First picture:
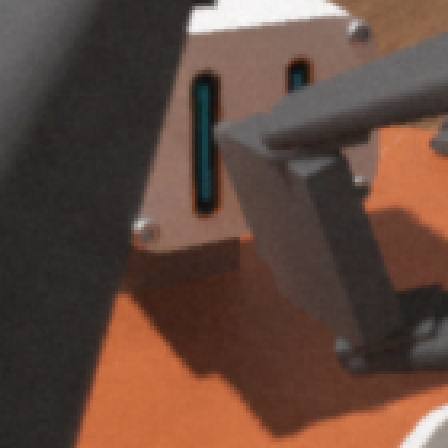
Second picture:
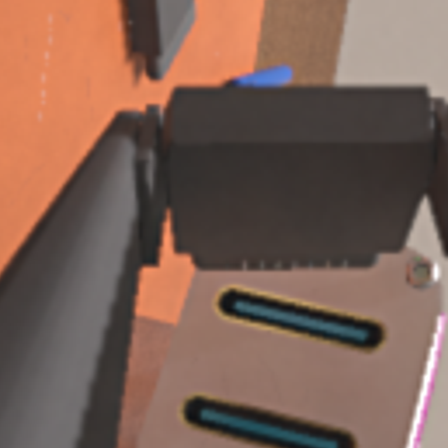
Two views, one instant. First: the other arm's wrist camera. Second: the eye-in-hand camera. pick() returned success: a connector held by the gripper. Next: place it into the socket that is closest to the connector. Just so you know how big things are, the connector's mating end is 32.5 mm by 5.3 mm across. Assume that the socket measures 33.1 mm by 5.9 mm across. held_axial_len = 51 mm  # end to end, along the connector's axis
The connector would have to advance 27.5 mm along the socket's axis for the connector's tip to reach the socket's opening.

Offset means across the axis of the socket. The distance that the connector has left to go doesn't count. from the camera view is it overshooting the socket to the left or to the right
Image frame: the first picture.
to the left
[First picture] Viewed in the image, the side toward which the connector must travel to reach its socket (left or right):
Right
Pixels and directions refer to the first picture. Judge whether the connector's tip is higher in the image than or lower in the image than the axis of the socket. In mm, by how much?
Lower, 1.3 mm
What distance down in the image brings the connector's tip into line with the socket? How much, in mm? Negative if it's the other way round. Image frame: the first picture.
-1.3
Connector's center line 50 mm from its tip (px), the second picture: (302, 115)
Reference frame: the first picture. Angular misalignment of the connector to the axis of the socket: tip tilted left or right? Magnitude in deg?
0 degrees
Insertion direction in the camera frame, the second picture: [0.08, 0.48, 0.87]
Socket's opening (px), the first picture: (206, 144)
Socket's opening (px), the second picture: (299, 319)
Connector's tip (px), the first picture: (248, 191)
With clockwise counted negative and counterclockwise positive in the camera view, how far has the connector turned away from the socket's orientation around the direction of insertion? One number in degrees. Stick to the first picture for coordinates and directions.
+17°
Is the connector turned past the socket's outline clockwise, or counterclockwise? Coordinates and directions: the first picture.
counterclockwise
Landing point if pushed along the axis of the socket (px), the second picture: (294, 311)
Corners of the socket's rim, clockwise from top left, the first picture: (192, 76), (217, 72), (219, 211), (194, 216)
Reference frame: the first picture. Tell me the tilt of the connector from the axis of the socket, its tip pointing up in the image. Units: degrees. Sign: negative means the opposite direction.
-7
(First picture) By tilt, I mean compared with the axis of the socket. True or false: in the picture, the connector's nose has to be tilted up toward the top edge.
True
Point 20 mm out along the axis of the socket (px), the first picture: (239, 172)
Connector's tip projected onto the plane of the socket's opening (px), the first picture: (201, 151)
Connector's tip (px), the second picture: (285, 255)
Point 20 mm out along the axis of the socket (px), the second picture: (293, 280)
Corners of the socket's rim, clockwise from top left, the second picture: (224, 286), (385, 324), (378, 352), (215, 313)
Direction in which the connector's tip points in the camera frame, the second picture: [-0.03, 0.45, 0.89]
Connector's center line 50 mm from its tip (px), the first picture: (354, 251)
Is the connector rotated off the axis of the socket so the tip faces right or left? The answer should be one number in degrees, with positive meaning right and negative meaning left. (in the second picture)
-6
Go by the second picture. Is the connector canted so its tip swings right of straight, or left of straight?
Left
